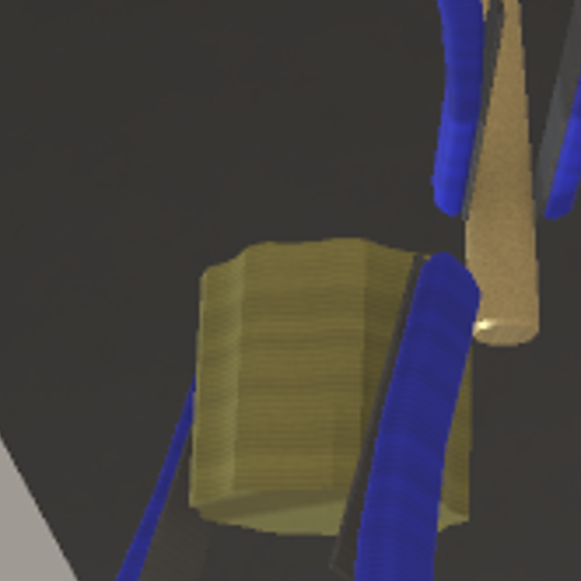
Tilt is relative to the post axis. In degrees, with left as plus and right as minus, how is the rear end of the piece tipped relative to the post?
+2°

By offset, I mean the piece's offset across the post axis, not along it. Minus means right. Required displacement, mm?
-17 mm

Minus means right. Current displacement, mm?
17 mm

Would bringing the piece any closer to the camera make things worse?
Yes

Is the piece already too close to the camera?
Yes

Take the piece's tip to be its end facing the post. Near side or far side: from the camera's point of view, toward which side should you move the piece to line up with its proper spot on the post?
Far side
